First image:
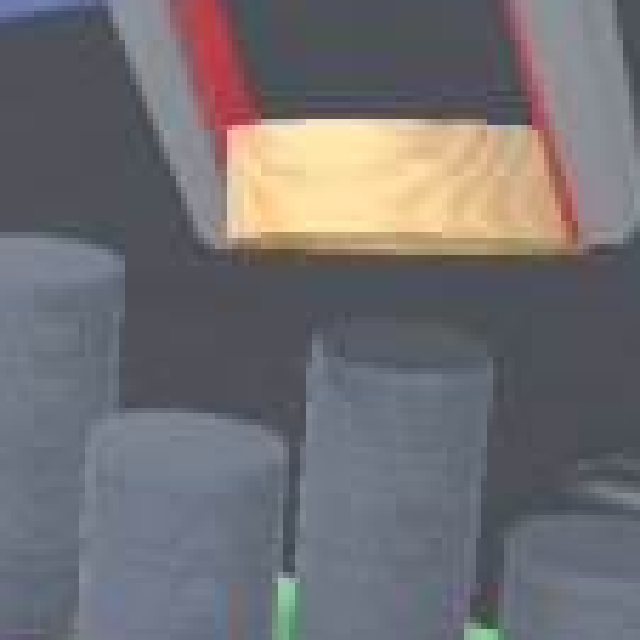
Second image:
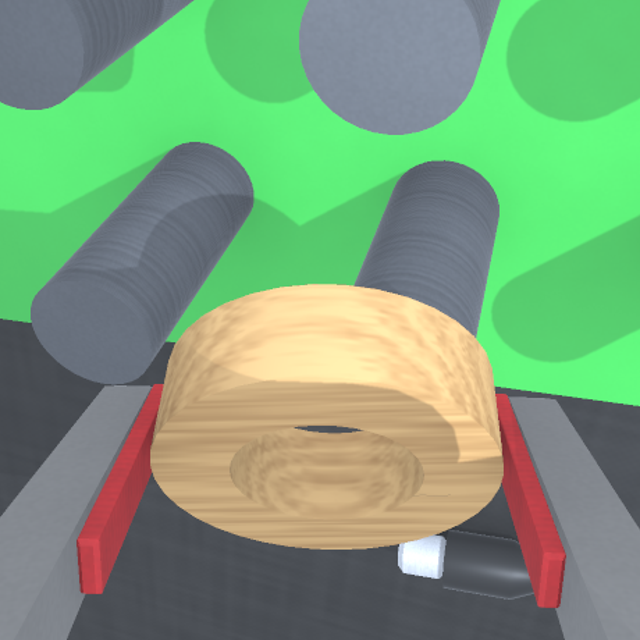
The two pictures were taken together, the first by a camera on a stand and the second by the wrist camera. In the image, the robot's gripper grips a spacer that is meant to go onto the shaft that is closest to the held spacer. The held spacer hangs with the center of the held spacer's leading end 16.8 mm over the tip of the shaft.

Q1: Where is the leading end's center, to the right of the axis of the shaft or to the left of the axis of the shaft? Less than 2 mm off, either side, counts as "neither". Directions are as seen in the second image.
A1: Left

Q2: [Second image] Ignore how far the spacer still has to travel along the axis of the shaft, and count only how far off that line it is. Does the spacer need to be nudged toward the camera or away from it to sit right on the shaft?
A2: Away from it

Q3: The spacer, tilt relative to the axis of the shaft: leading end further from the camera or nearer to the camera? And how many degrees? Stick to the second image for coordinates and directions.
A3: 10 deg nearer

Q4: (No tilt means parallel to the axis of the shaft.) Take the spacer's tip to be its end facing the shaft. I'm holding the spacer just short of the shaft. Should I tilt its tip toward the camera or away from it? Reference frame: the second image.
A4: Away from the camera.

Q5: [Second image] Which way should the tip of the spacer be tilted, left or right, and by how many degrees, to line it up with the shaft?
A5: Right, 15 degrees
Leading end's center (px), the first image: [409, 245]
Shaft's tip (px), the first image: [403, 346]
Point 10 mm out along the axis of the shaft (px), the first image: [410, 271]
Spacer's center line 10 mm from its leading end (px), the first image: [409, 164]
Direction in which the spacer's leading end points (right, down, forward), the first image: [-0.01, 0.99, 0.12]
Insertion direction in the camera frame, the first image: [-0.13, 0.90, 0.41]
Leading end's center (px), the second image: [330, 386]
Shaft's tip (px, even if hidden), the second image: [394, 376]
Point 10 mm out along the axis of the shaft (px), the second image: [381, 420]
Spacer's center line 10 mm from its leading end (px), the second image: [327, 451]
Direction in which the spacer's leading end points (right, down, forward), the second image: [0.02, -0.72, 0.69]
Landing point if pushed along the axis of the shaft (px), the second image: [358, 313]
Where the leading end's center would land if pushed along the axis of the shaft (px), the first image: [398, 375]
